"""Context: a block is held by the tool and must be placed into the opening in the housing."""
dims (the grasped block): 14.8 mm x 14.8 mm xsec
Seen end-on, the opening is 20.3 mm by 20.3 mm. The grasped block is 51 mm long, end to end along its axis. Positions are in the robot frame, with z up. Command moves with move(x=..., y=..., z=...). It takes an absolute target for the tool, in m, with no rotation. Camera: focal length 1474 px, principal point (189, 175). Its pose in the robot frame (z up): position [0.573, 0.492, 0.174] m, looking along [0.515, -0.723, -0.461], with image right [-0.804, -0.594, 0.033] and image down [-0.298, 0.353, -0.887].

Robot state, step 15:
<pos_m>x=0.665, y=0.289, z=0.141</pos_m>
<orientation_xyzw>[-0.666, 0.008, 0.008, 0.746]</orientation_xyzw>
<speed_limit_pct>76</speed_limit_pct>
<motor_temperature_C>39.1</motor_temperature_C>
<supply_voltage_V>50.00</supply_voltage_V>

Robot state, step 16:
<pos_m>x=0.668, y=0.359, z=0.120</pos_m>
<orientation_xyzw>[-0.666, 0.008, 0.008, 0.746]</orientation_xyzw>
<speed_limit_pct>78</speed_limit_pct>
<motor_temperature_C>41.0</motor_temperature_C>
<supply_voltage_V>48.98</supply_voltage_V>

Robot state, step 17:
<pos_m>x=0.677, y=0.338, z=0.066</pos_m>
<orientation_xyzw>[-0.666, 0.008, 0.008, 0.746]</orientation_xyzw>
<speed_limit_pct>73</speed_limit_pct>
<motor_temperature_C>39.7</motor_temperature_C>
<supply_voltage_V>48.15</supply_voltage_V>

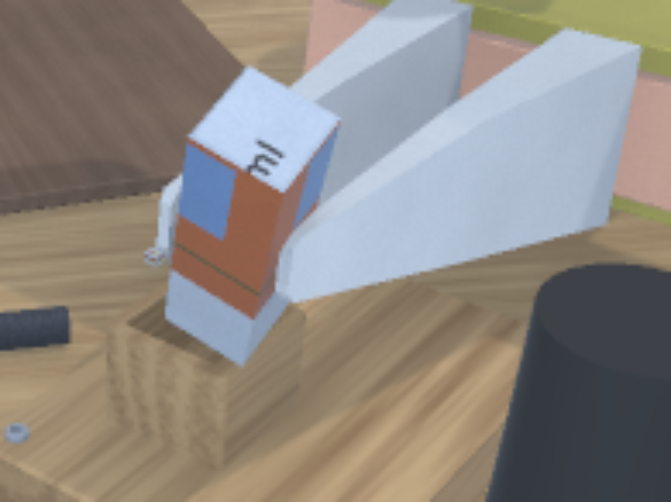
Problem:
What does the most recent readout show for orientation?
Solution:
[-0.666, 0.008, 0.008, 0.746]
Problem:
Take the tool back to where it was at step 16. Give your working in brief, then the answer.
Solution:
Now at x=0.677, y=0.338, z=0.066
Move by x=-0.009, y=0.021, z=0.054
x: 0.677 - 0.009 = 0.668
y: 0.338 + 0.021 = 0.359
z: 0.066 + 0.054 = 0.120
=> move(x=0.668, y=0.359, z=0.120)
